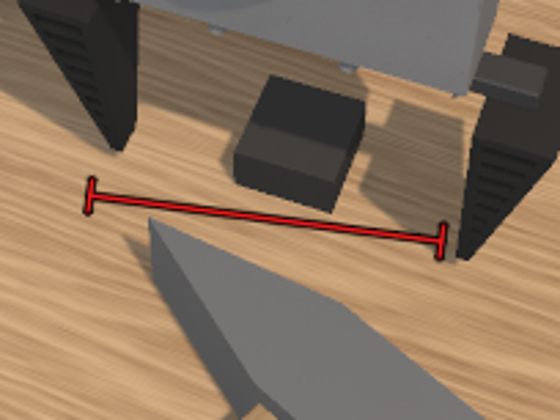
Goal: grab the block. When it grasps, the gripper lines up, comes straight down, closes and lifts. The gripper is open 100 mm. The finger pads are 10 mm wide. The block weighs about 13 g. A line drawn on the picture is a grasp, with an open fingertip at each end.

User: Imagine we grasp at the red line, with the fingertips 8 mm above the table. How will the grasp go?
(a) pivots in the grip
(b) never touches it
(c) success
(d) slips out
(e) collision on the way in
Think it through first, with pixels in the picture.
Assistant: Open fingertips: (90, 195) and (441, 241)
Way in: clear.
Between the pads: nothing. They close 5 mm to the side of it.
Answer: b
